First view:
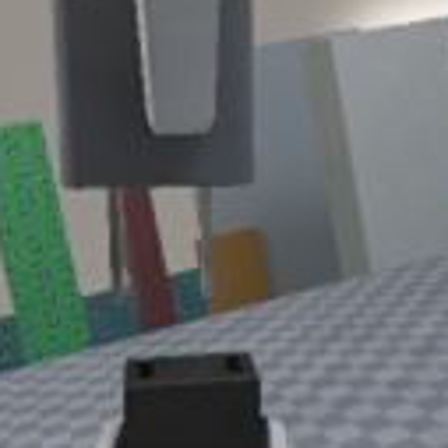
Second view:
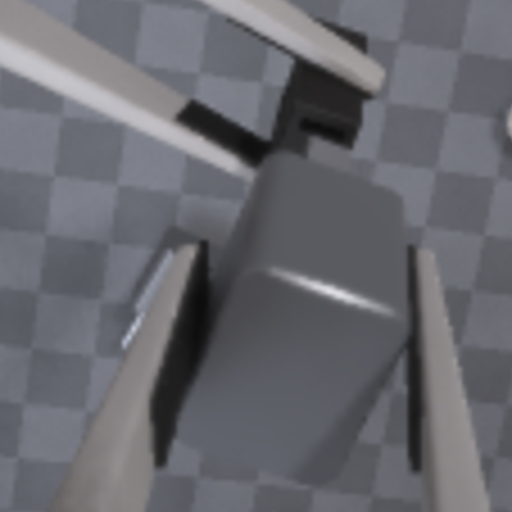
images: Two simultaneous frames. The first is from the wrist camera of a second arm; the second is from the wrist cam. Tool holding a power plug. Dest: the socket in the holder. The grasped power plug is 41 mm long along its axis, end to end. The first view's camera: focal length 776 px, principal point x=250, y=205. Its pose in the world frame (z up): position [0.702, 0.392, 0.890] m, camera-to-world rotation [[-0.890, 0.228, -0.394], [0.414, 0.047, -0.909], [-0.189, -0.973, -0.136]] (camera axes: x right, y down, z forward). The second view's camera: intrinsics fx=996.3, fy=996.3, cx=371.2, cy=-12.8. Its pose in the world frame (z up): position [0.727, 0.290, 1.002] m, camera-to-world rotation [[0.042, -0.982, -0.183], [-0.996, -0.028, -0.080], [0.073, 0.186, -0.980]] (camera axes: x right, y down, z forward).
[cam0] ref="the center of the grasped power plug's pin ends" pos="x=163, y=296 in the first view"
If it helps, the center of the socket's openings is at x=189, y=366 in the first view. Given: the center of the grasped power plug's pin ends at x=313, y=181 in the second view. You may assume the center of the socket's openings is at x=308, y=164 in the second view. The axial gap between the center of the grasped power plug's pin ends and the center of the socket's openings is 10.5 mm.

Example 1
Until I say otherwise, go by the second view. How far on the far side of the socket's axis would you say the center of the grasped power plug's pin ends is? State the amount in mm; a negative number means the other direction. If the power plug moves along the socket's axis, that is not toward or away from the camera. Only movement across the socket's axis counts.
-3.2
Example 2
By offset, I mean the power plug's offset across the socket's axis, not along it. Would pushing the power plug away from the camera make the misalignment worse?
No
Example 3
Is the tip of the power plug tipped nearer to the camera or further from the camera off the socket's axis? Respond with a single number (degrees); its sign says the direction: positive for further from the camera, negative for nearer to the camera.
-1
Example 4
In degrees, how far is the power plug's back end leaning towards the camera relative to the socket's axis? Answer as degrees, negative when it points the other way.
-1
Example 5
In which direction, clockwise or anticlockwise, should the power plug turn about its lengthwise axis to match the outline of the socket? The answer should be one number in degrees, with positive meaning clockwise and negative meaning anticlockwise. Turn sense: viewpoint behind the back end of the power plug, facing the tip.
-2
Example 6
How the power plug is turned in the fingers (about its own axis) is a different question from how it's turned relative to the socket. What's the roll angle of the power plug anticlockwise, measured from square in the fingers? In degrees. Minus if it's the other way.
-22
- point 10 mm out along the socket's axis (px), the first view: x=187, y=299
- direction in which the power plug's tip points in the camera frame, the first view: [0.01, 0.99, 0.14]
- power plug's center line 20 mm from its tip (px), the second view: x=303, y=263
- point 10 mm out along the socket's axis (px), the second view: x=303, y=198
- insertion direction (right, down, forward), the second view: [0.01, -0.33, 0.95]
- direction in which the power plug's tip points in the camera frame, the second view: [0.01, -0.34, 0.94]
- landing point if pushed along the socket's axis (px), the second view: x=318, y=147
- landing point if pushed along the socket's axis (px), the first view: x=166, y=367
